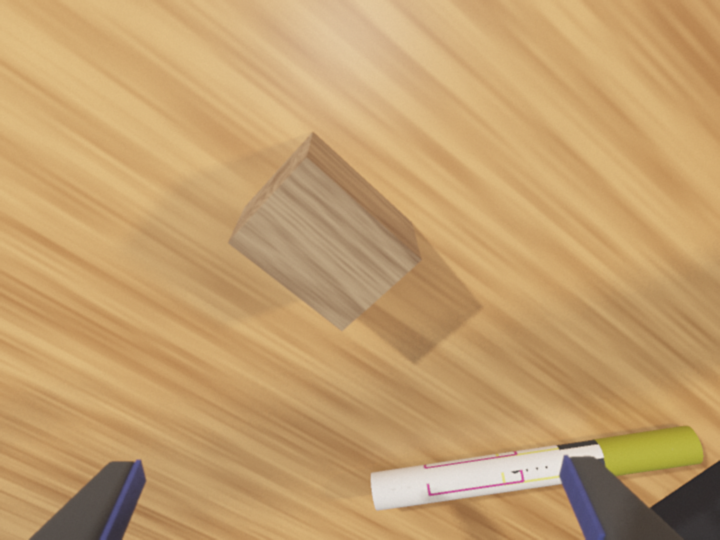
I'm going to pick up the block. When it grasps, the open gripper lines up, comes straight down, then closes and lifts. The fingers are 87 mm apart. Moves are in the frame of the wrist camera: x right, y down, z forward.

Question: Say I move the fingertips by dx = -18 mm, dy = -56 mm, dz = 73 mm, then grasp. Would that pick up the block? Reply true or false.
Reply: true
